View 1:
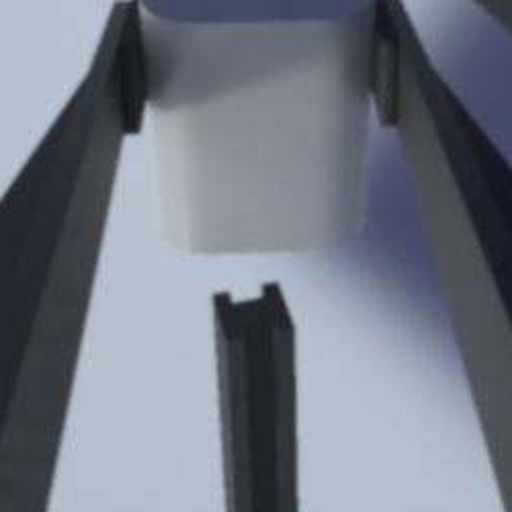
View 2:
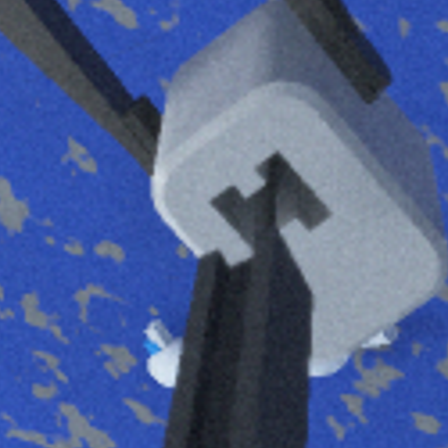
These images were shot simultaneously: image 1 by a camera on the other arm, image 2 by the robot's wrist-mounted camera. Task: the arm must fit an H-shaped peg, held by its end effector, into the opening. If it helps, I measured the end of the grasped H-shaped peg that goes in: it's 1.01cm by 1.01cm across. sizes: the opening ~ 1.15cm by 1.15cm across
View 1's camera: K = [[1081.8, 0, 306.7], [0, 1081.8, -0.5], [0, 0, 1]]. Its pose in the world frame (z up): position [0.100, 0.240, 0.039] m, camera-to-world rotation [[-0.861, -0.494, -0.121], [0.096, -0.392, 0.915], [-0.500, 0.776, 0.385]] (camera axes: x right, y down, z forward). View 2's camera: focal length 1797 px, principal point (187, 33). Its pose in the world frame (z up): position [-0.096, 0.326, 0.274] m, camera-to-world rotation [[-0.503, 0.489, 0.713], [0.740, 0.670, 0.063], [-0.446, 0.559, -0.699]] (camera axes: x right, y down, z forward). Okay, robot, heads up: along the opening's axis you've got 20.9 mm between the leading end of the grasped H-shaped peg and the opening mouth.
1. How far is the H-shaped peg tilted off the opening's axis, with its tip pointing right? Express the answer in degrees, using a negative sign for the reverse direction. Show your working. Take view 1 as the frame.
Tip at (252, 310)
30 mm back along its center line: (258, 456)
If it were straight, that would be at (256, 446)
The difference has a component of 1.8 px right
At about 6.35 px/mm, that's 1.8 / 6.35 = 0.3 mm
Its back end leans asin(0.3 / 30) = 1° that way, so its tip points left
=> -1
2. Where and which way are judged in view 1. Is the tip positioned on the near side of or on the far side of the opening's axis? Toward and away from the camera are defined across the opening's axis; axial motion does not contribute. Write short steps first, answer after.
View 1: tip at (252, 310), opening at (254, 190)
View 2: tip at (256, 275), opening at (271, 208)
Let g be the gap along the axis, d the offset away from view 1's camera, and s the offset to the right in view 1
s ≈ -0.7 mm
In view 1 it looks 17.1 mm out along the axis: 0.76 g - 0.65 d = 17.1
In view 2 it looks 8.0 mm out along the axis: 0.42 g + 0.69 d - 0.58 s = 8.0
Solving: g = 21.0 mm, d = -1.8 mm
=> Near side
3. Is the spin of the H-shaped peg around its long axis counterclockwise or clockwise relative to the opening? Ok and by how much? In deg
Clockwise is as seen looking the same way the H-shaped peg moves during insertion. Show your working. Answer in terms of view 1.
Across its tip, its midline runs from (218, 317) to (286, 303)
Matched to the opening, that would run from (217, 312) to (287, 308)
So it's rolled about 12° clockwise
=> Clockwise, 12 deg
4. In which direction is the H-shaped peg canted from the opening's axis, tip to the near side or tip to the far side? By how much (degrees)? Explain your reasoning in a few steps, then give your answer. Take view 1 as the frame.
Tip at (252, 310)
30 mm back along its center line: (258, 456)
If it were straight, that would be at (256, 446)
The difference has a component of 9.8 px to the near side
At about 5.47 px/mm, that's 9.8 / 5.47 = 1.8 mm
Its back end leans asin(1.8 / 30) = 3° that way, so its tip points to the far side
=> Far side, 3 deg
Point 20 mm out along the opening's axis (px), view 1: (257, 297)
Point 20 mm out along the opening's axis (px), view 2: (269, 278)
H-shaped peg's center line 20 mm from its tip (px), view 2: (247, 351)
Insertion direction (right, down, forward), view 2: [0.05, -0.33, 0.94]
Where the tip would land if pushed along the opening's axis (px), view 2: (259, 201)
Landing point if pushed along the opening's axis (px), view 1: (249, 198)
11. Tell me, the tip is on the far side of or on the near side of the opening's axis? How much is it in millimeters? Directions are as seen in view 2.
Near side, 0.8 mm
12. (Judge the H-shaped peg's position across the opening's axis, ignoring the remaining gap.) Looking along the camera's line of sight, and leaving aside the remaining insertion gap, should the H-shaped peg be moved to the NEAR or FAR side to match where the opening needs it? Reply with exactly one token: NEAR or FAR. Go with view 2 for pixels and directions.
FAR
